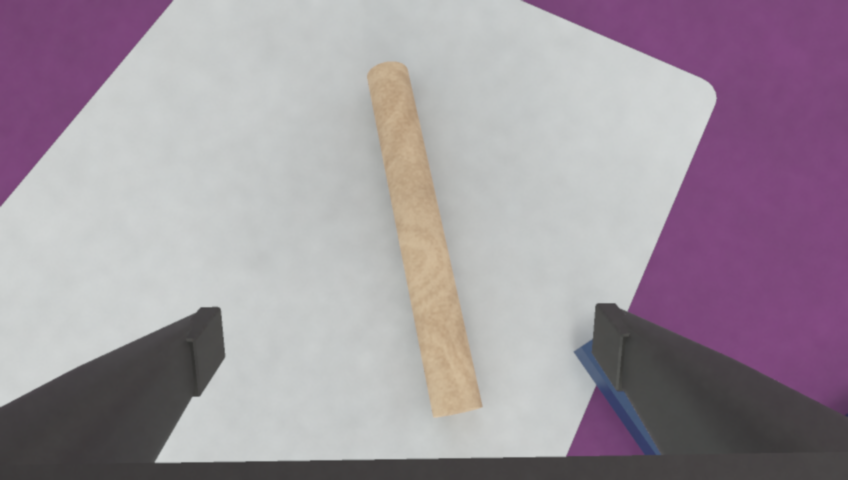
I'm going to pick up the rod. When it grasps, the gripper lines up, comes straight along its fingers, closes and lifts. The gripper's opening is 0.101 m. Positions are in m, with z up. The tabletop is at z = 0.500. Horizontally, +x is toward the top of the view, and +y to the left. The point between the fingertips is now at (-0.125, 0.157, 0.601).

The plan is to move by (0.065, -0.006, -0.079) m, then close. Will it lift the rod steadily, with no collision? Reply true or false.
false

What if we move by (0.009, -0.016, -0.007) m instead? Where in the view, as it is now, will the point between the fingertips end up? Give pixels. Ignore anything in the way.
(465, 306)

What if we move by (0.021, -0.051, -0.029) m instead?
(564, 287)

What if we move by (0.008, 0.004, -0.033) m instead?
(398, 326)

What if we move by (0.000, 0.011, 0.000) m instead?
(369, 330)

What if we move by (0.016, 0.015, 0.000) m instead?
(355, 274)

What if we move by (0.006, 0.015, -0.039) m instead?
(365, 334)

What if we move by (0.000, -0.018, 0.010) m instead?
(478, 323)
